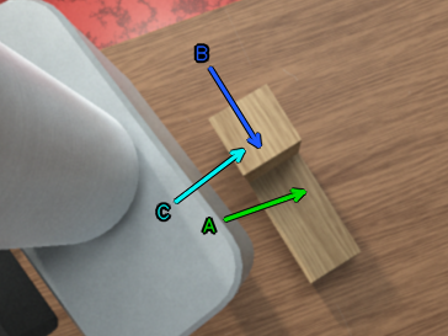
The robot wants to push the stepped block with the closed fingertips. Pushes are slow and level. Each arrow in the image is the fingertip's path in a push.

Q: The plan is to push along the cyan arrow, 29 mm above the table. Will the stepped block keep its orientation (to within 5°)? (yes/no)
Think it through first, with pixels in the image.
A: The push goes from [176, 201] to [242, 150].
In the image, it goes mostly right.
The center of mass is at [276, 171].
The push's line passes above the center of mass.
Pushing right, above the center of mass, turns it clockwise.
Answer: no
